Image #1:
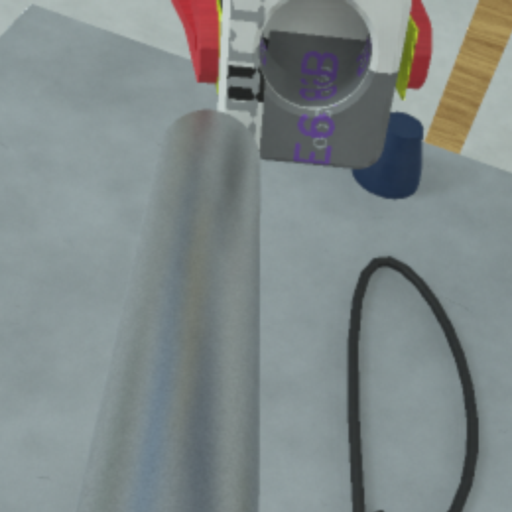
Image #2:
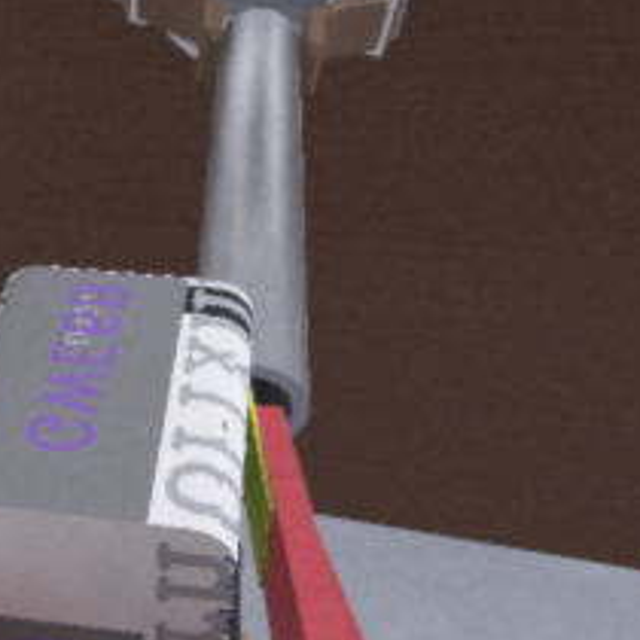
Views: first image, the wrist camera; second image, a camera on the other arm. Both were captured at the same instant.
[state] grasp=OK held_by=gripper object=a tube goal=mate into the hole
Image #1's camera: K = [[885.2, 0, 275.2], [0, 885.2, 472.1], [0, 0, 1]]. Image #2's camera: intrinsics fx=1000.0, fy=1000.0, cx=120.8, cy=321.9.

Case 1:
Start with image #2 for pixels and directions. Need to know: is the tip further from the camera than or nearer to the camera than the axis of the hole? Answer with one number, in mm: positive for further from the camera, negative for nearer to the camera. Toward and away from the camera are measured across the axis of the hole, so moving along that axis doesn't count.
17.0
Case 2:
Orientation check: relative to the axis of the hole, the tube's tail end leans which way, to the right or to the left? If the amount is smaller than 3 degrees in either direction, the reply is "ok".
ok
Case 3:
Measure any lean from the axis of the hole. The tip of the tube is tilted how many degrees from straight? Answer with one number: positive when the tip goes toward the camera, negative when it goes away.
-7°
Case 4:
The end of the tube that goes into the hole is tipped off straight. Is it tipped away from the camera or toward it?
away
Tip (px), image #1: [209, 162]
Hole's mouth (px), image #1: [315, 56]
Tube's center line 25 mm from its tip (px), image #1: [203, 214]
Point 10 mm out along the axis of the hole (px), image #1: [315, 78]
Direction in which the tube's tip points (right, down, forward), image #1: [-0.01, -0.66, 0.76]
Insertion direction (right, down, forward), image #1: [0.03, -0.74, 0.67]
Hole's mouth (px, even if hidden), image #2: [123, 355]
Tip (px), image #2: [246, 407]
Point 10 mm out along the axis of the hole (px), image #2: [132, 318]
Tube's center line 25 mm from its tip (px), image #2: [250, 311]
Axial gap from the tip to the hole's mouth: 12.4 mm
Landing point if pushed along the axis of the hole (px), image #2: [243, 456]
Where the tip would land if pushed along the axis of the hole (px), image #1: [213, 133]
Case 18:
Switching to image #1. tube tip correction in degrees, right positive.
2
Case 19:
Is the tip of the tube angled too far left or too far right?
Too far left
